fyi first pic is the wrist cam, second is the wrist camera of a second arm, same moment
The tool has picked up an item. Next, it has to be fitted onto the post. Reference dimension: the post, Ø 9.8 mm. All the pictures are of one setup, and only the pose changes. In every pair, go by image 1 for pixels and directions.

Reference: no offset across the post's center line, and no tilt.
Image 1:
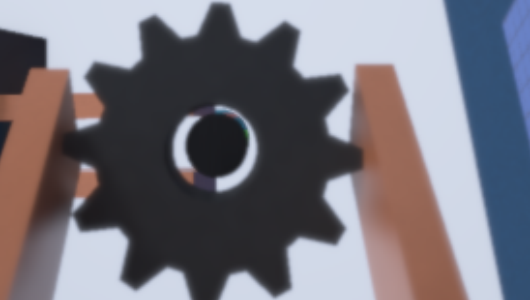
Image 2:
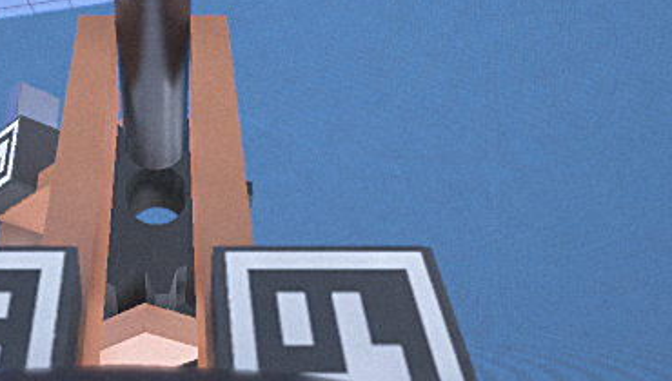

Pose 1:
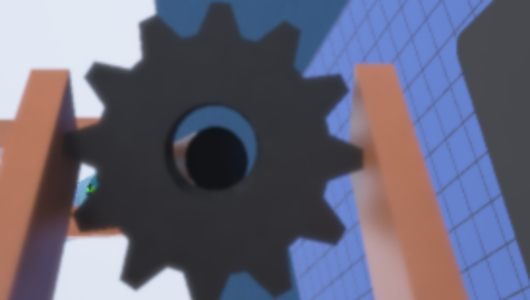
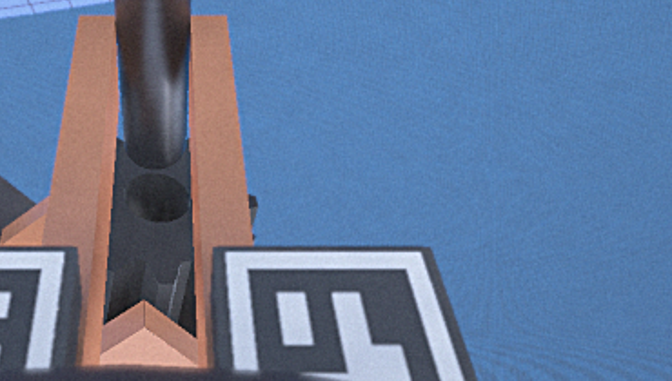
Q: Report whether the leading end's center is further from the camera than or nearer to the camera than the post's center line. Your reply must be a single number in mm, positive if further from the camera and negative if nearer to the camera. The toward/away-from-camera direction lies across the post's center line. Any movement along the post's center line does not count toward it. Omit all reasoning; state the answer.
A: -3.6
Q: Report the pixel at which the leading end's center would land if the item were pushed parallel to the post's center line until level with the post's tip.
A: (191, 158)
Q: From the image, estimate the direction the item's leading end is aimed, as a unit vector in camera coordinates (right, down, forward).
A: [-0.01, 0.20, 0.98]

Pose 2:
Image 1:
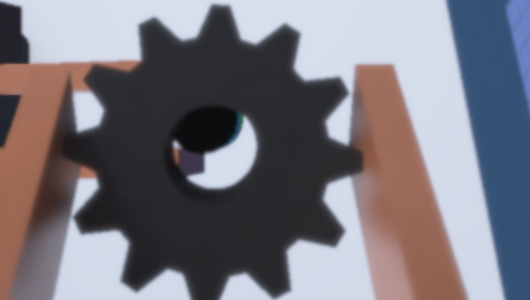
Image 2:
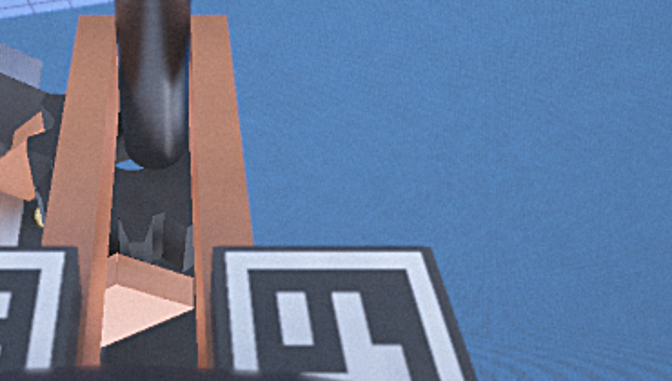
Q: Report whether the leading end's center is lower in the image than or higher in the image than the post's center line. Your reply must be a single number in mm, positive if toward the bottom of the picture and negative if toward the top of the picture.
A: 3.6
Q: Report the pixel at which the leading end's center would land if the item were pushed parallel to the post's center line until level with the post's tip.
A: (215, 145)
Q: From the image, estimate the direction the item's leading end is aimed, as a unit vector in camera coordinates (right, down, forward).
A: [-0.01, 0.16, 0.99]

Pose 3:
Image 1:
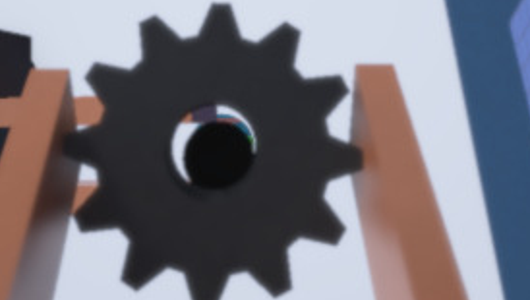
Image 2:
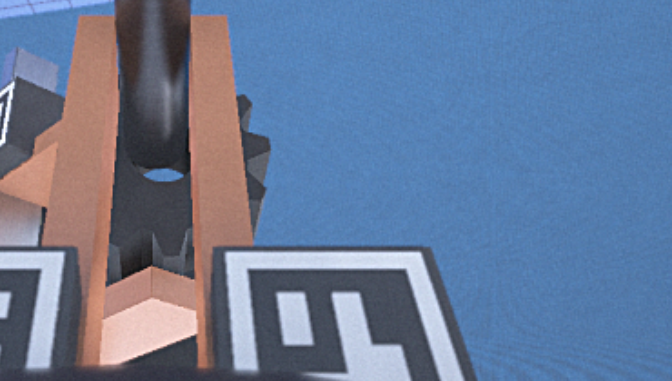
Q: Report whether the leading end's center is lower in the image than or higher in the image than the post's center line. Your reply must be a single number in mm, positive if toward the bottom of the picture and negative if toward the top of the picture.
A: -1.4
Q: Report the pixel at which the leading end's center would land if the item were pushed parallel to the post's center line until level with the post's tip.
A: (214, 147)
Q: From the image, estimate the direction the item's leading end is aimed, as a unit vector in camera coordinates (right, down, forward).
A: [-0.02, 0.19, 0.98]

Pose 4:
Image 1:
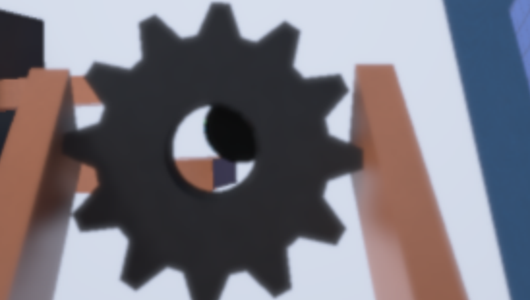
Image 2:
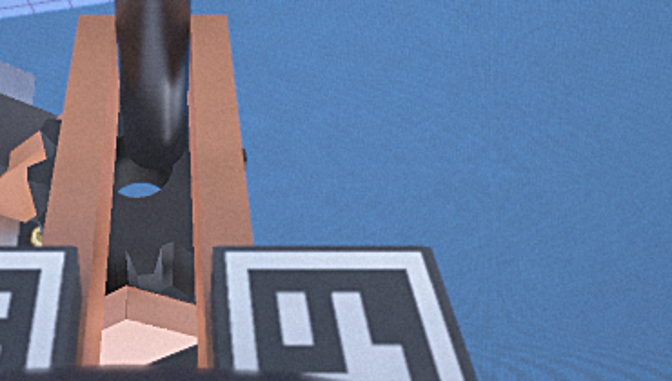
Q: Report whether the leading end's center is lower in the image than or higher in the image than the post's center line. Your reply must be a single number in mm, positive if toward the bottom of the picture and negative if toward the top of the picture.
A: 2.8
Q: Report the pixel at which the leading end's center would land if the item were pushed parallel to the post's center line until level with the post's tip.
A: (215, 148)
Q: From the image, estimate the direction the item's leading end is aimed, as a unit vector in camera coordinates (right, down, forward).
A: [-0.01, 0.20, 0.98]

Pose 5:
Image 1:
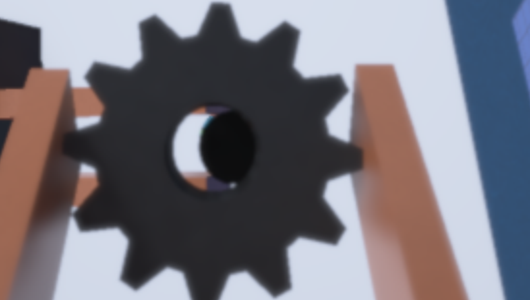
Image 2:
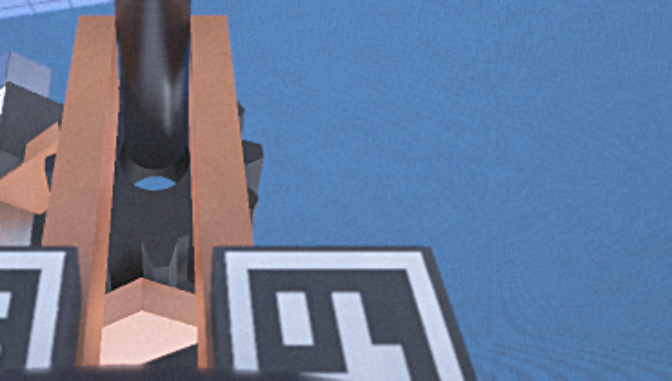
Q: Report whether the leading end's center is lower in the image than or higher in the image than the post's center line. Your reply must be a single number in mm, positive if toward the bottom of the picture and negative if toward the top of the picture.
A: 0.1
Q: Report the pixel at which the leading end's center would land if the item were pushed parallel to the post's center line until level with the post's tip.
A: (215, 148)
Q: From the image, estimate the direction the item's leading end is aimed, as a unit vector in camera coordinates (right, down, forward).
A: [-0.01, 0.20, 0.98]
